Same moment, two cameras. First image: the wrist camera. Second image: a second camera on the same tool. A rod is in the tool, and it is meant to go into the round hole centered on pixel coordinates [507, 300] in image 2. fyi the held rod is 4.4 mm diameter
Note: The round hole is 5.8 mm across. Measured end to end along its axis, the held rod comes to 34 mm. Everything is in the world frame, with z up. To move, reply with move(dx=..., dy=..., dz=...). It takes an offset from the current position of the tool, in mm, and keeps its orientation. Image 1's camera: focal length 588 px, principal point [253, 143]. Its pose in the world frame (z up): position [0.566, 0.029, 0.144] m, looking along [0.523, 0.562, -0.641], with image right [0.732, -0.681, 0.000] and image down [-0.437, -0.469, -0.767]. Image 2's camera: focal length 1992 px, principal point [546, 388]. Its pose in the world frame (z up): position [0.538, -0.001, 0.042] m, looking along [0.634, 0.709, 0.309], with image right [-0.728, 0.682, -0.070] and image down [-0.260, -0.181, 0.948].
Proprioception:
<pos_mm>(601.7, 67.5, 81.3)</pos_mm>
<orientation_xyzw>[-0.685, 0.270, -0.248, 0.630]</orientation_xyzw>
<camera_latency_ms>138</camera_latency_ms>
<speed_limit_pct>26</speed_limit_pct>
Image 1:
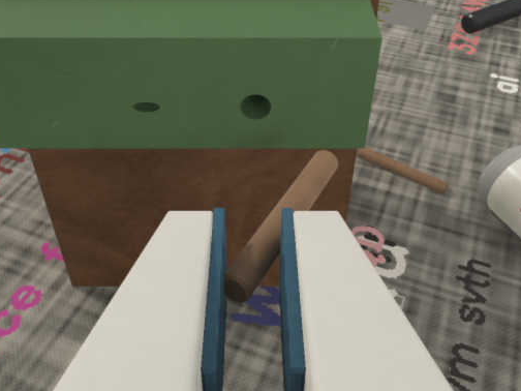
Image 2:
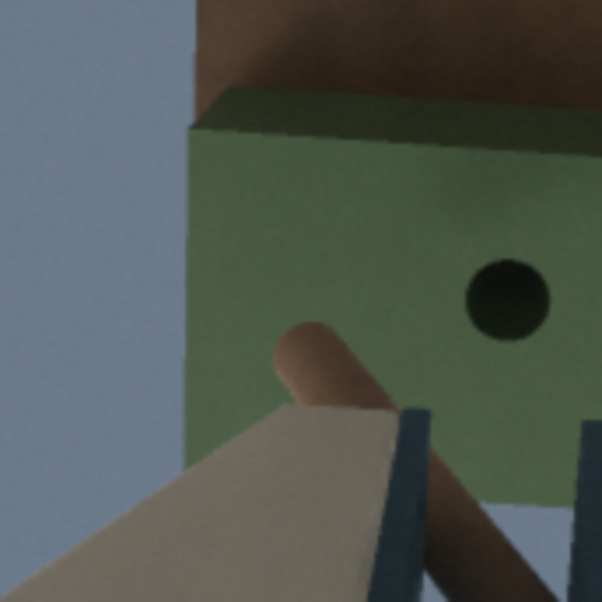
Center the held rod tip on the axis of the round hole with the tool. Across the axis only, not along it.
move(dx=-8.7, dy=8.1, dz=0.1)
